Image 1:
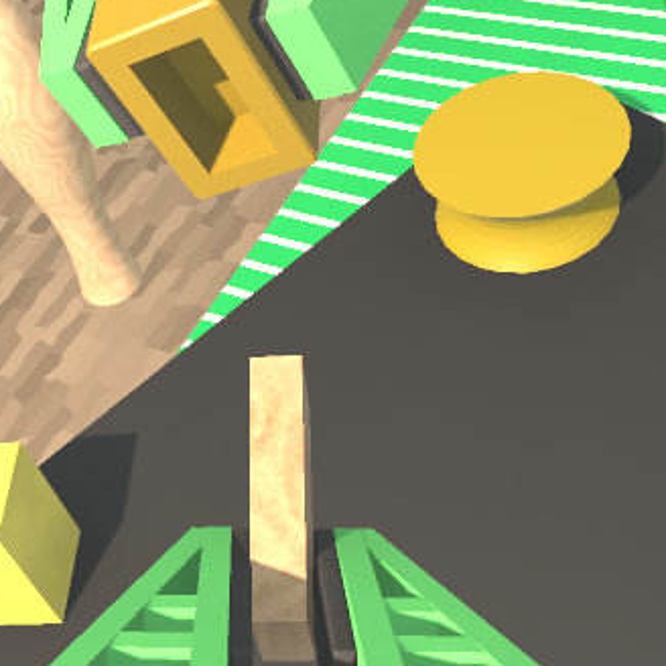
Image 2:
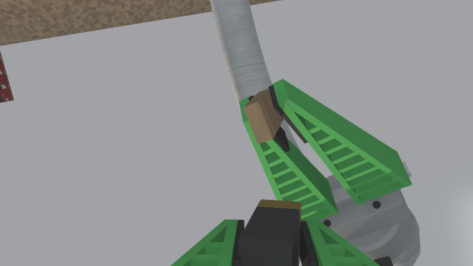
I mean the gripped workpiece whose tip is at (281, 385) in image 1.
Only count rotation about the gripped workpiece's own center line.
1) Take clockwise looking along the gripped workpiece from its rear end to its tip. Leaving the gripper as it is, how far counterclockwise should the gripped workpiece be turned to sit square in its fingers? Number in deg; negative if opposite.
-6.6
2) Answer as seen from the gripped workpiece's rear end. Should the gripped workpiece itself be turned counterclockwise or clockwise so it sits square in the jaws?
Clockwise
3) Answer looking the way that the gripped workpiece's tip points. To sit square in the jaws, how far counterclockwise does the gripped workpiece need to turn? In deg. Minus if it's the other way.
-6.6
